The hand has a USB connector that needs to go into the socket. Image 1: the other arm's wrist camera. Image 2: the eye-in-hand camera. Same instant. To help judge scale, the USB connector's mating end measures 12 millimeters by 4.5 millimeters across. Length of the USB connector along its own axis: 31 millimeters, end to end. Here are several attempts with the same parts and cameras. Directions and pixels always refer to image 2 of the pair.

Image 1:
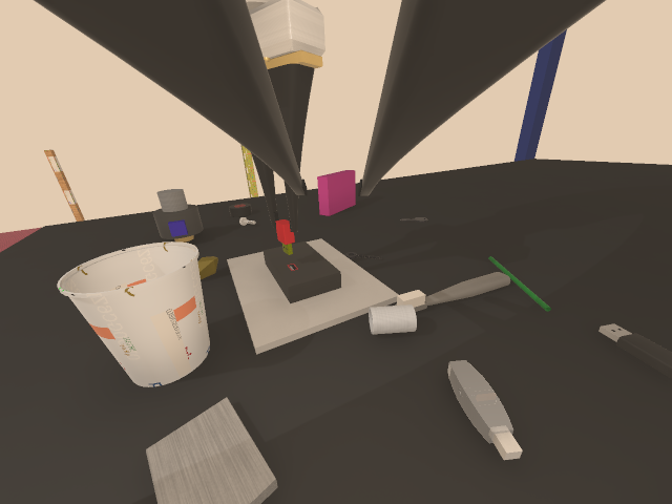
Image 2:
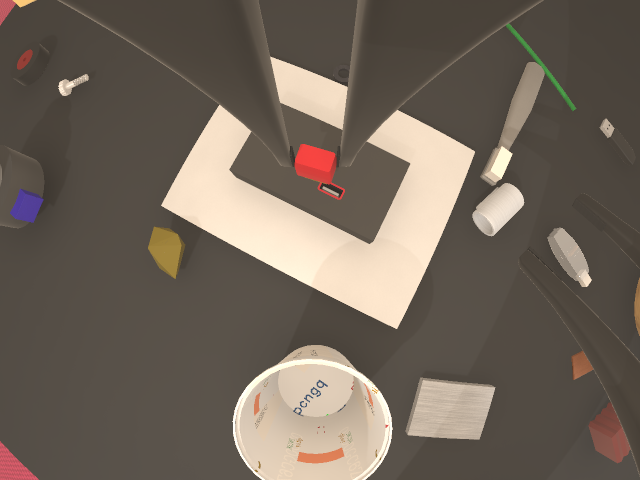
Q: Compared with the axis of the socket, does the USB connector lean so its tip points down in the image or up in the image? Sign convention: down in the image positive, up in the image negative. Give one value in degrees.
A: -1

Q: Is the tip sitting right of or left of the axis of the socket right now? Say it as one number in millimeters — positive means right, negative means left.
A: -8

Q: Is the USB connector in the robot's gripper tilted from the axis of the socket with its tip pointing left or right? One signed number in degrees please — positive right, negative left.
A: 0

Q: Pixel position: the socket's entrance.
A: [331, 189]

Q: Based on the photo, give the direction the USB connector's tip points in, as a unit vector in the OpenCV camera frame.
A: [0.02, 0.09, 1.00]

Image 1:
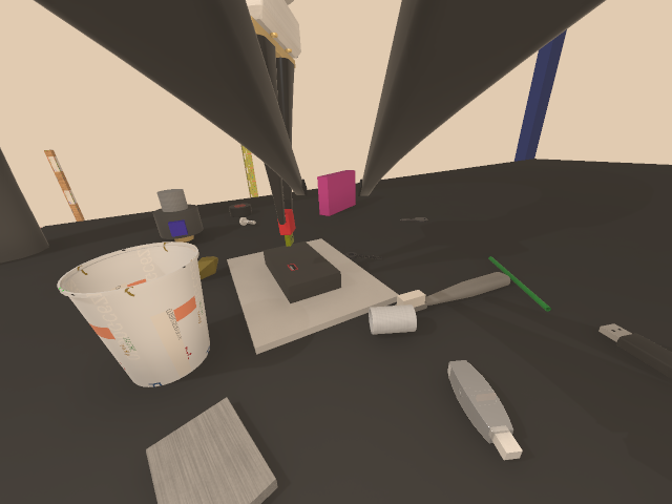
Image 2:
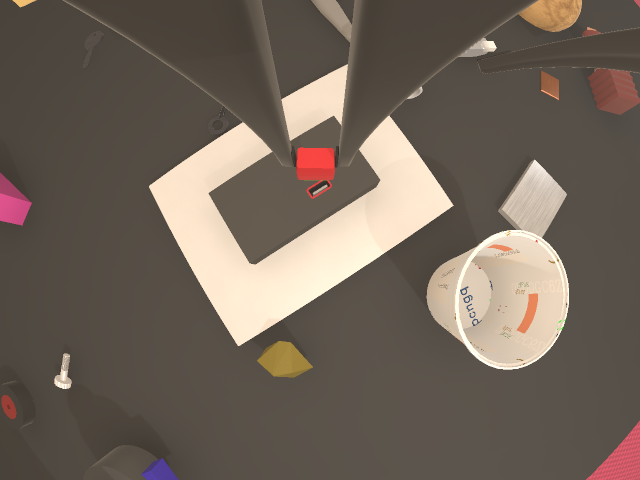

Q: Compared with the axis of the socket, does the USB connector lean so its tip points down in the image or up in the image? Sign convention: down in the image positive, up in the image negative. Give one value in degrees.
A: -2

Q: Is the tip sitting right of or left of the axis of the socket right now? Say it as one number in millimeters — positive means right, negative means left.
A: -2

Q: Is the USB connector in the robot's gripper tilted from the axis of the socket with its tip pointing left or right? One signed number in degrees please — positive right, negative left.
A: -1

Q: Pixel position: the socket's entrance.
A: [319, 188]

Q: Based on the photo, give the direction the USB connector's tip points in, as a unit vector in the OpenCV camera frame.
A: [-0.02, 0.08, 1.00]

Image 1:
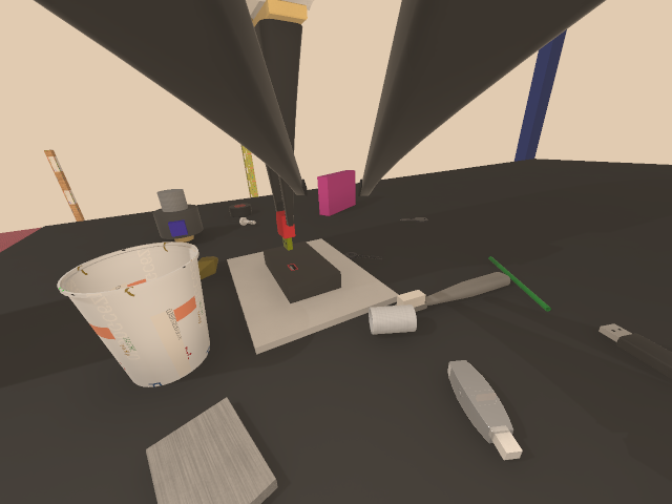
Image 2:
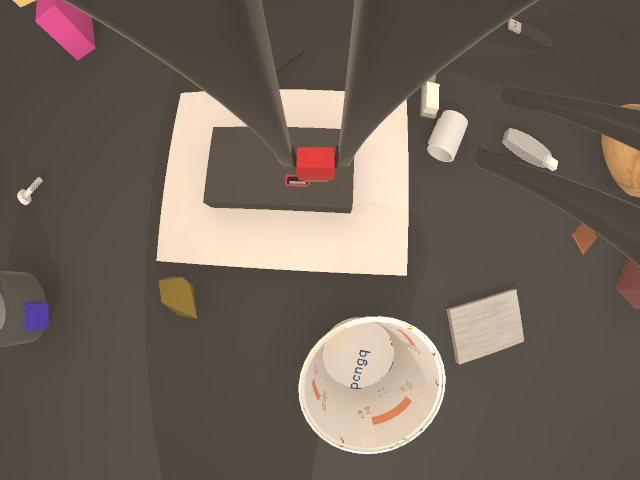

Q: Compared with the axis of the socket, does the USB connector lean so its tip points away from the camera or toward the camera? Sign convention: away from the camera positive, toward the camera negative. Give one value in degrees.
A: 0

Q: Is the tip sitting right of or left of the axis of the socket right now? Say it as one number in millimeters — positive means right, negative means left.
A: 11

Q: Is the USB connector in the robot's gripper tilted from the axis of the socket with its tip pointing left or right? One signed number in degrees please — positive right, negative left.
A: 0

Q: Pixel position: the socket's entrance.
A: [297, 180]

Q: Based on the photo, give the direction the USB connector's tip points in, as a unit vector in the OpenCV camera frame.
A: [0.01, 0.11, 0.99]
